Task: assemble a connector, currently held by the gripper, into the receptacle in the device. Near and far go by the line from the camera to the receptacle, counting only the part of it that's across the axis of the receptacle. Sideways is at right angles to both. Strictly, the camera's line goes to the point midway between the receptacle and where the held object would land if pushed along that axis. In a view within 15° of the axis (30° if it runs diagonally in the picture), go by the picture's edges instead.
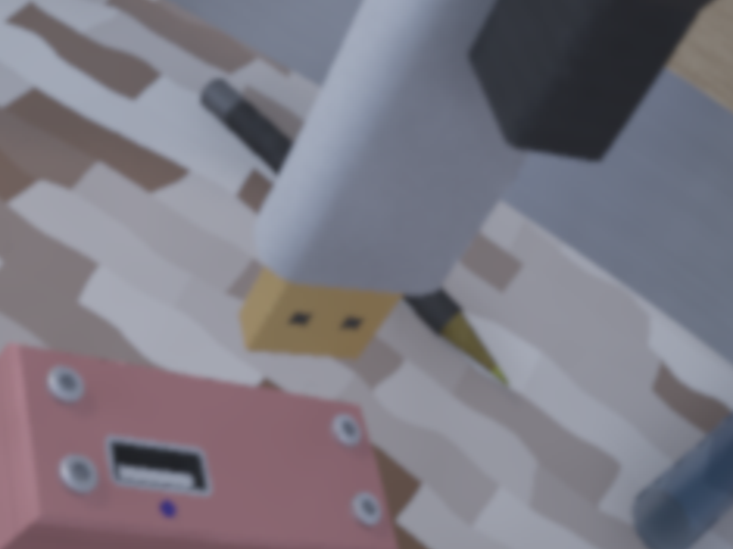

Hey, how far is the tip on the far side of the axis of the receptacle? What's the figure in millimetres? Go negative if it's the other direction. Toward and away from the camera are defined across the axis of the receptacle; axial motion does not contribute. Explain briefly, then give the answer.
Tip at (297,337), receptacle at (159,466)
Gap along the axis ≈ 25.8 mm
Pushed straight in, it lands at (153,464)
Its miss has a component of 3.2 px to the near side
Scale that way ≈ 6.57 px/mm
Offset = 3.2 / 6.57 = 0.5 mm
So: -0.5

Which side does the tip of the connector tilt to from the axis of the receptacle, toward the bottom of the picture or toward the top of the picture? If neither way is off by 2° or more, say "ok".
Down

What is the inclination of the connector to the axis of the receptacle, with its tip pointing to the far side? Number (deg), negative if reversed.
11
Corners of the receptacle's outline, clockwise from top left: (108,440), (200,453), (207,491), (115,480)
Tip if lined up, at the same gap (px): (303,339)
